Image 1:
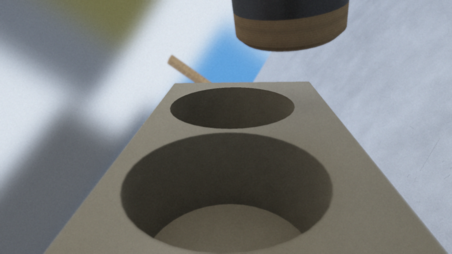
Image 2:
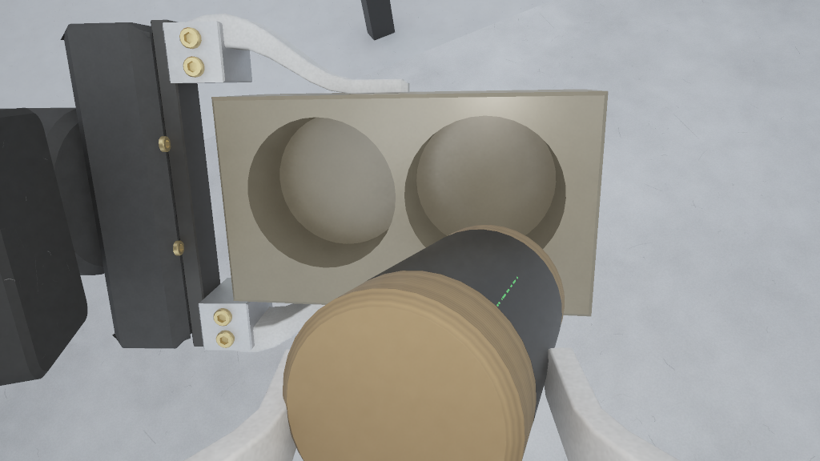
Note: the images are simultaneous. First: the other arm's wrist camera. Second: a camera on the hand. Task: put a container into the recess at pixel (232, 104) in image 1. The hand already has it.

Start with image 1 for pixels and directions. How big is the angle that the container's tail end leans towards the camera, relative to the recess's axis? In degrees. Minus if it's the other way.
+12.1

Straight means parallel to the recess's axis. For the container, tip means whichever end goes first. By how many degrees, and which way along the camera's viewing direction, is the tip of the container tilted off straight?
12.1° away from the camera

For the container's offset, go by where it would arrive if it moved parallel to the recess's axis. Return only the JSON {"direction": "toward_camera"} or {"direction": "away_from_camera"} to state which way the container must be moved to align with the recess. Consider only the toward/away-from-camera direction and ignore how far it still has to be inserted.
{"direction": "toward_camera"}

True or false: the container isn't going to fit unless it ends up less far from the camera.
True

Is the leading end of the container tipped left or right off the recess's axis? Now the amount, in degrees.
5.2° right

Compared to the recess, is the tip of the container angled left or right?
Right.
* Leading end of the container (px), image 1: (289, 33)
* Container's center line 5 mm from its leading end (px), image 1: (289, 18)
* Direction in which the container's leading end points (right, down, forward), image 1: [0.14, 0.81, 0.57]
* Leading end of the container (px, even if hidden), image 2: (489, 295)
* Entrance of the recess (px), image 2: (483, 197)
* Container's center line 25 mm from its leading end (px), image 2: (463, 328)
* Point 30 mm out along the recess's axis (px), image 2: (480, 224)
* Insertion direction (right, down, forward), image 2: [0.15, -0.26, 0.95]
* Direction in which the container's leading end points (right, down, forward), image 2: [0.35, -0.15, 0.93]
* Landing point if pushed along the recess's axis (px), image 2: (490, 264)
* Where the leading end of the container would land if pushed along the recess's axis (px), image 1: (285, 101)

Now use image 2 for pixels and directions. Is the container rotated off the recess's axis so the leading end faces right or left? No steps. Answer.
Right

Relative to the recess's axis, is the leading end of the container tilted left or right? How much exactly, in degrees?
11.8° right

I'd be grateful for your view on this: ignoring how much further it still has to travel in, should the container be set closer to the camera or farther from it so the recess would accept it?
closer

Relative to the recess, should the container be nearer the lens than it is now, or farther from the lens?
Nearer
